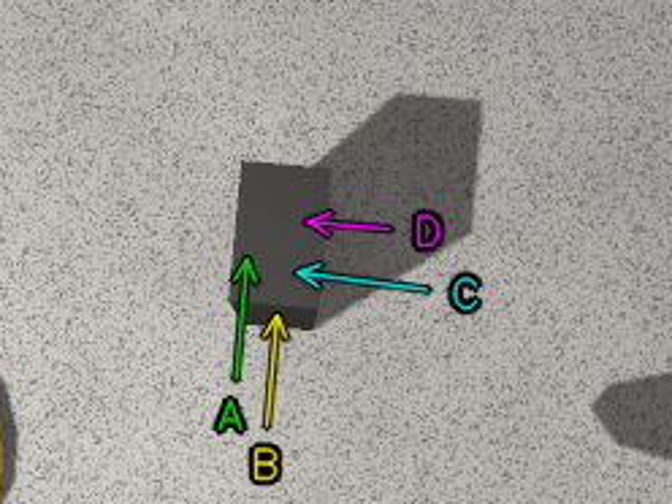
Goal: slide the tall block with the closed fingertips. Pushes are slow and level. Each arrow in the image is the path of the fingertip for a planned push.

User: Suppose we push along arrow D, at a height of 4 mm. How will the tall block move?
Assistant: It slides, and turns counterclockwise by about 20° (seen from above).

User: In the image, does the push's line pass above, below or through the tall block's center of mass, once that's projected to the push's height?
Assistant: Above it

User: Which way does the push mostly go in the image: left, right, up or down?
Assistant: left
